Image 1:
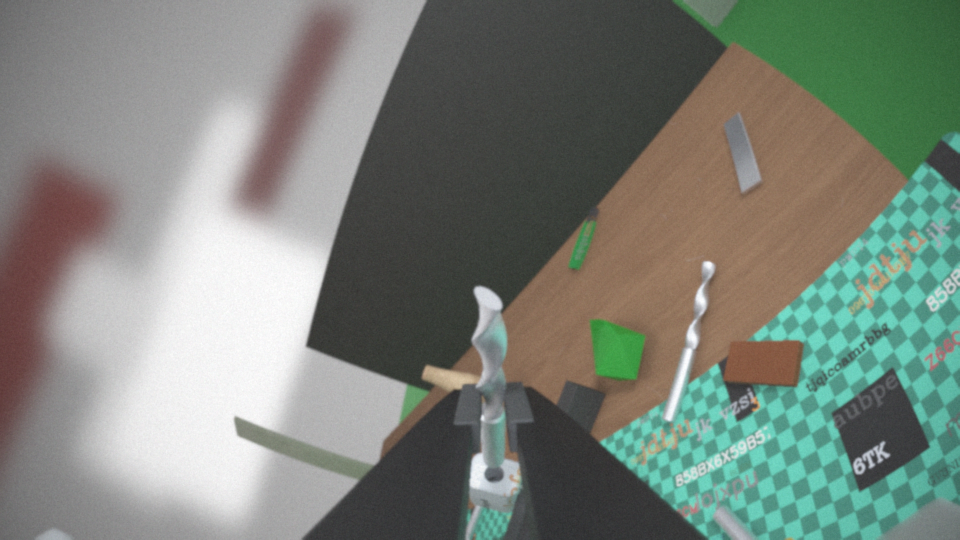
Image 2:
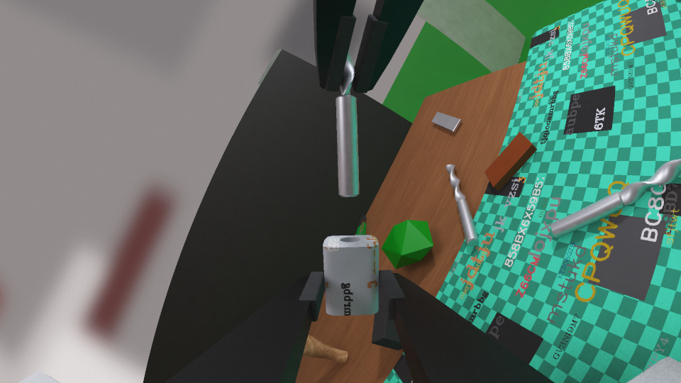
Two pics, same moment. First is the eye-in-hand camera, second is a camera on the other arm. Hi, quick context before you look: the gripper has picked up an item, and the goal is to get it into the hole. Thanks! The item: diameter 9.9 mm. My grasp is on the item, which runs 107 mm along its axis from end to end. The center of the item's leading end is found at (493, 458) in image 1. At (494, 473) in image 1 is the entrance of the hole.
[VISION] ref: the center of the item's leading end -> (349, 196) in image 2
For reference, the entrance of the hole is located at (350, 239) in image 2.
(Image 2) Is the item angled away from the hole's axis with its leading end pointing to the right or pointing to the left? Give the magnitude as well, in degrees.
0°
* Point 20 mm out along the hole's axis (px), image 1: (493, 459)
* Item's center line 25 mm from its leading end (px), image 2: (347, 143)
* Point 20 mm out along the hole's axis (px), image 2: (349, 199)
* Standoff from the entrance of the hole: 21.4 mm
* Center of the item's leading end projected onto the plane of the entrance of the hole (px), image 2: (350, 239)
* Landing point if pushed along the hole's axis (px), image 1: (494, 473)
